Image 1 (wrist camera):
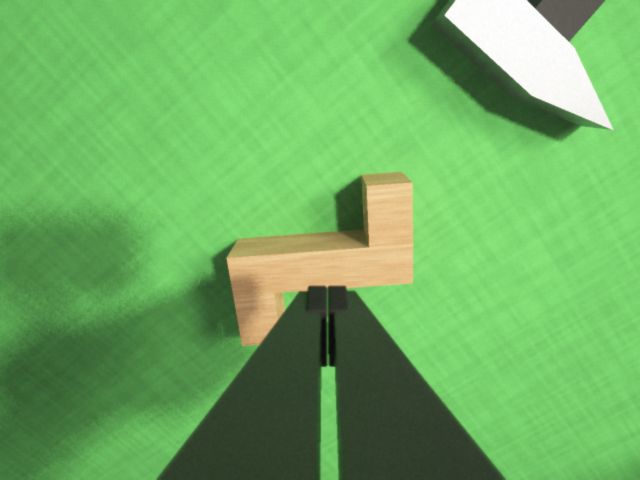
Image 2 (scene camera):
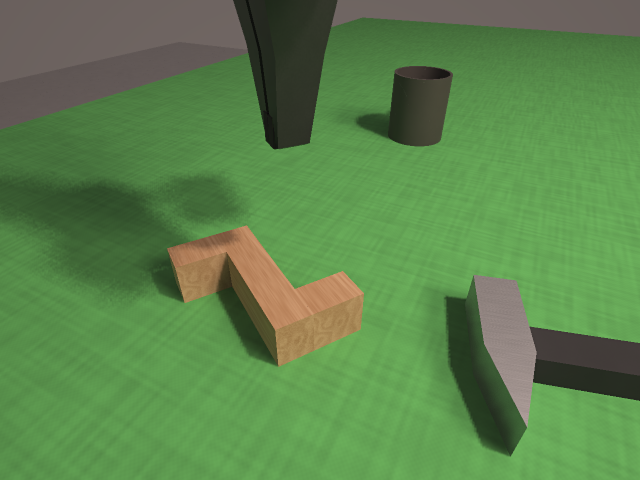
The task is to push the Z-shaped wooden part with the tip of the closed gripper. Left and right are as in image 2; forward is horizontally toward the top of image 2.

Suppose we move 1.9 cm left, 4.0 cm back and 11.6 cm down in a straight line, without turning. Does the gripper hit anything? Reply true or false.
true
